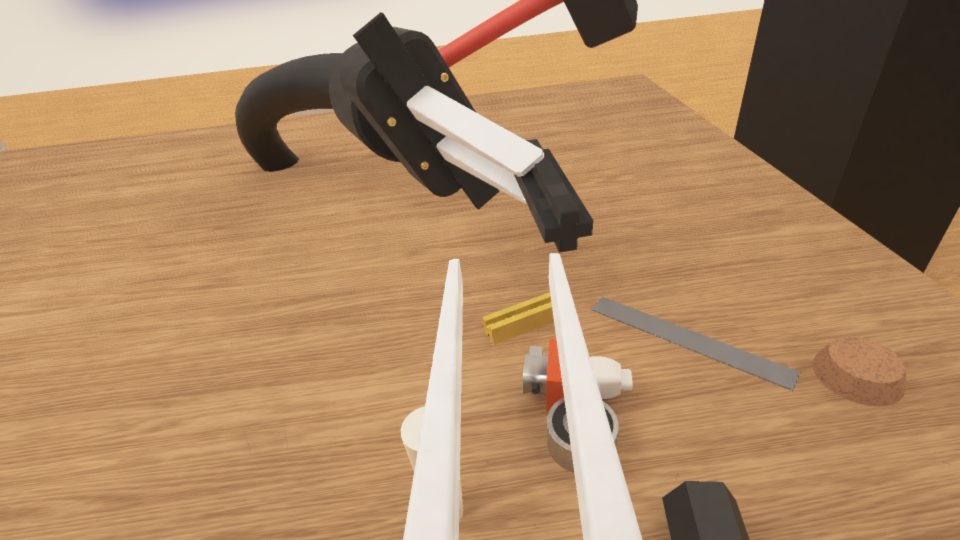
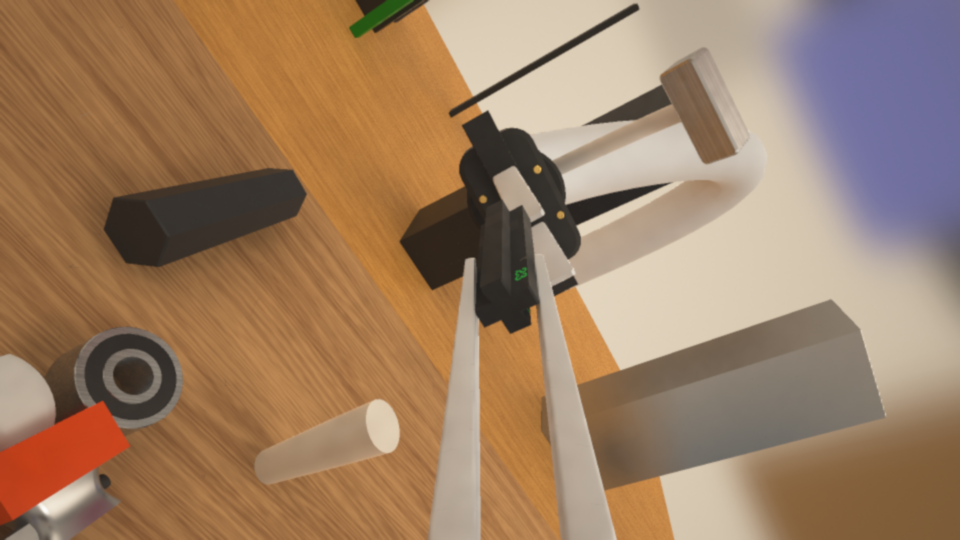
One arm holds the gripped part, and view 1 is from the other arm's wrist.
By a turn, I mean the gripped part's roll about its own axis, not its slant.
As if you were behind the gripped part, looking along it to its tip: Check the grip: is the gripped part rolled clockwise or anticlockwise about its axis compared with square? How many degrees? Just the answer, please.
anticlockwise, 25 degrees
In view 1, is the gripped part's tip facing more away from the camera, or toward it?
toward
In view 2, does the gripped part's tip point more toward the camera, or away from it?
away
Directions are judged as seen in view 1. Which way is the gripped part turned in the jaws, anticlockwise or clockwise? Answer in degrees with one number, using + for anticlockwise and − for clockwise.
-25
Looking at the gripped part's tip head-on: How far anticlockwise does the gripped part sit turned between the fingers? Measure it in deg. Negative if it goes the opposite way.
-25
